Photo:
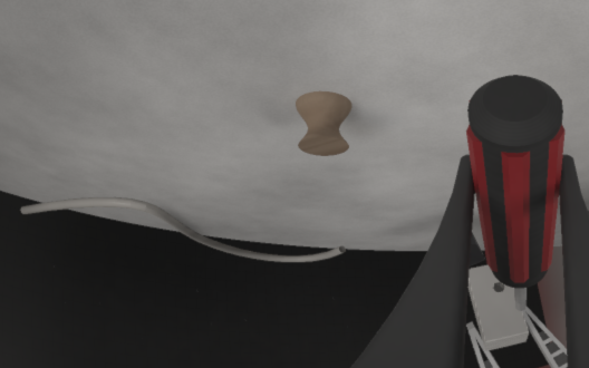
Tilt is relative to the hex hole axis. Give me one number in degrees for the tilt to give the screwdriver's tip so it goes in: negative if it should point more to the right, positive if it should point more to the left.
+4°

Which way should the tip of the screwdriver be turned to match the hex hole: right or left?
Left

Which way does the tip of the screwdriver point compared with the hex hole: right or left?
Right

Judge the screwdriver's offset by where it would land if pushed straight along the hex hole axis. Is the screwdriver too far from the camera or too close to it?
Too close to the camera, by 10.8 mm.

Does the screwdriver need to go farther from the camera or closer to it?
Farther from the camera, by 10.8 mm.

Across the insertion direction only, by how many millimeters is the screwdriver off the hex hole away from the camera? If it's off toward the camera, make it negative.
-10.8 mm

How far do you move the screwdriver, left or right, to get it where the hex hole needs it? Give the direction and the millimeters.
9.6 mm left

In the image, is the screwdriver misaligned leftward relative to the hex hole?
No

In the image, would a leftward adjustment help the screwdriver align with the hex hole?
Yes
